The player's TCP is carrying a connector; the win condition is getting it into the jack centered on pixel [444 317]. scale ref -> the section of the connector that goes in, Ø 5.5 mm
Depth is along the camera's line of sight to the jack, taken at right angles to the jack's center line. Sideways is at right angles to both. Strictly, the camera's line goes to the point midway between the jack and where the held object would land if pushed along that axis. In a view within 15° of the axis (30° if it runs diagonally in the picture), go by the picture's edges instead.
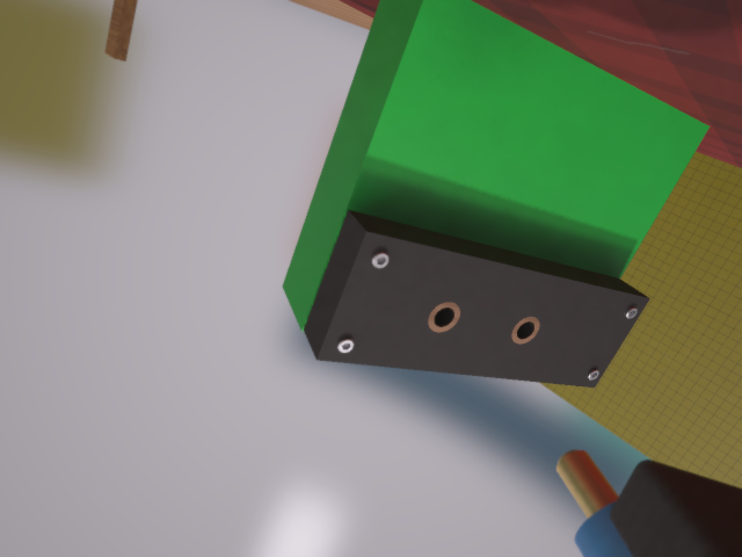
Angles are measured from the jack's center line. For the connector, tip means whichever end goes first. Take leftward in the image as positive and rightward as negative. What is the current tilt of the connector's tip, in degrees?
-7°

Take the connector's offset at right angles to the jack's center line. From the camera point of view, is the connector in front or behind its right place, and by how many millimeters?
In front, 12.4 mm
